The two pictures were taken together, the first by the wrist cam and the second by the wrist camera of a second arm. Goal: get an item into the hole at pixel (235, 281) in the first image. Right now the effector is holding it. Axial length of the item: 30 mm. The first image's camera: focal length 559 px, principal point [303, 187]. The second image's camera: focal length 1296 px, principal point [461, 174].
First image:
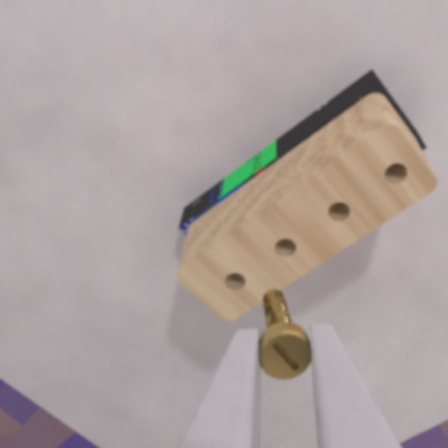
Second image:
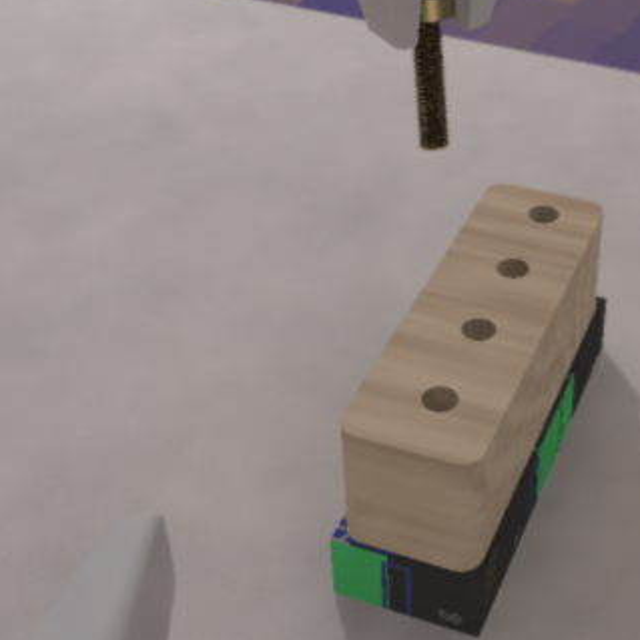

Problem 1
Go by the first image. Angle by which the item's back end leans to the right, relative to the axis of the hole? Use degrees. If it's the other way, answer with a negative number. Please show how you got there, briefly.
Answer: Tip at [273, 299]
20 mm back along its center line: [281, 335]
If it were straight, that would be at [273, 356]
The difference has a component of 6.1 px to the right
At about 4.41 px/mm, that's 6.1 / 4.41 = 1.4 mm
Its back end leans asin(1.4 / 20) = 4° that way, so its tip points to the left
Answer: 4
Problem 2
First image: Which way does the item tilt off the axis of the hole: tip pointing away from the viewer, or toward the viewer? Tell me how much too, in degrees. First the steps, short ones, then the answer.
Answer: If it were straight, the item would be seen about 40° from end-on
It's seen about 24° from end-on
Its back end leans 40 - 24 = 16° toward the viewer, so its tip points away from the viewer
Answer: 16 degrees away
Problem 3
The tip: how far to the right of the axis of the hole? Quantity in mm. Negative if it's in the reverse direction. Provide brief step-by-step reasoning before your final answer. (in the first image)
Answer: Tip at [273, 299], hole at [235, 281]
Gap along the axis ≈ 39.1 mm
Pushed straight in, it lands at [273, 219]
Its miss has a component of 35.1 px to the right
Scale that way ≈ 3.03 px/mm
Offset = 35.1 / 3.03 = 11.6 mm
Answer: 11.6
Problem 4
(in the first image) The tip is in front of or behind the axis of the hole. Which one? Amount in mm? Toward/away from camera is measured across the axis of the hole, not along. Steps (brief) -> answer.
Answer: The first image: tip at [273, 299], hole at [235, 281]
The second image: tip at [434, 146], hole at [440, 399]
Let g be the gap along the axis, d the offset away from the first image's camera, and s the offset to the right in the first image
s ≈ 11.6 mm
In the first image it looks 3.7 mm out along the axis: 0.62 g + 0.78 d - 0.04 s = 3.7
In the second image it looks 47.7 mm out along the axis: 0.73 g - 0.61 d + 0.3 s = 47.7
Solving: g = 39.1 mm, d = -25.7 mm
Answer: 25.7 mm in front
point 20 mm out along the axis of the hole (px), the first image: [231, 321]
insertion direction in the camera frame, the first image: [-0.05, -0.48, 0.88]
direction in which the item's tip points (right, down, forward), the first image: [-0.14, -0.21, 0.97]
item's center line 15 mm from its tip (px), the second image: [429, 69]
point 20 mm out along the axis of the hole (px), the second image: [439, 317]
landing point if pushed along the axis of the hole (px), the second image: [435, 306]
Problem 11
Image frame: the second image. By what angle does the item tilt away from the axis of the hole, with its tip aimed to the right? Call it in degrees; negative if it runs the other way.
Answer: 4
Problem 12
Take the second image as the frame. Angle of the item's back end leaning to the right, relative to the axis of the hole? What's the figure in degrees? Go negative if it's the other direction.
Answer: -4
